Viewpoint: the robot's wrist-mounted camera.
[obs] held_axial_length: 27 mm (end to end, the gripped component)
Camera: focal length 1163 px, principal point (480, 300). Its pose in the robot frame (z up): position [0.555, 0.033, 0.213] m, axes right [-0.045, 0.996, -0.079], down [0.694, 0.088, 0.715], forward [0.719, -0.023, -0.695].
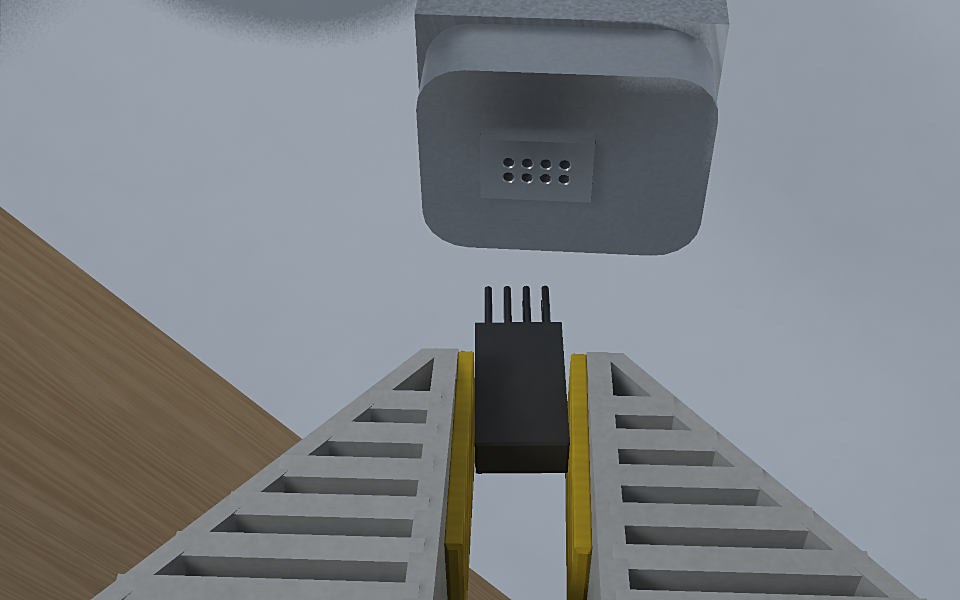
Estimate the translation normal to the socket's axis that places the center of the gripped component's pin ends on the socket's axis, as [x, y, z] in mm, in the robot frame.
[-10.8, 1.2, 0.0]
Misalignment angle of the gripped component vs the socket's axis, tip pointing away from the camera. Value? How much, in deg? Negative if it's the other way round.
0
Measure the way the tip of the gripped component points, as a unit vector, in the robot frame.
[0.01, -0.08, -1.00]
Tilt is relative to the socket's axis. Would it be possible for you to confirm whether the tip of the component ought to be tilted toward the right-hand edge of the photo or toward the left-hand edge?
It ought to be tilted toward the right-hand edge.
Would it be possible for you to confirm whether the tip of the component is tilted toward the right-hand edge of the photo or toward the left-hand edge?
It is tilted toward the left-hand edge.
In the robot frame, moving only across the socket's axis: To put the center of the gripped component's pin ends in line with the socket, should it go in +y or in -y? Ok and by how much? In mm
1 mm +y
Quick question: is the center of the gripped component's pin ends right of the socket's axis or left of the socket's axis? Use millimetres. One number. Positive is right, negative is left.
-1
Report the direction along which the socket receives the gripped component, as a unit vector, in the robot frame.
[0.00, 0.00, -1.00]
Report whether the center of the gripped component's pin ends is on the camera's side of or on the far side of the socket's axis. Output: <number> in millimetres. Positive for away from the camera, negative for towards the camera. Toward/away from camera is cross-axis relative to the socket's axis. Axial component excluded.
11
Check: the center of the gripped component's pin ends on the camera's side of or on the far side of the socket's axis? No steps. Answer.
far side
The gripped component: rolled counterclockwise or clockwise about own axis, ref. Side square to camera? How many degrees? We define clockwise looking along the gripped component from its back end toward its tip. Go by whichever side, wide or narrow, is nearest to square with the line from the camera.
2 degrees clockwise
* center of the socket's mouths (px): (536, 171)
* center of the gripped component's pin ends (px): (516, 295)
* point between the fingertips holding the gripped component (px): (521, 397)
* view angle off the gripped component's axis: 46 degrees
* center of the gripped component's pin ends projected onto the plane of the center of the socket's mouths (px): (521, 228)
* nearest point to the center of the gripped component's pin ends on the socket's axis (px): (531, 237)
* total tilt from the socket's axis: 5 degrees
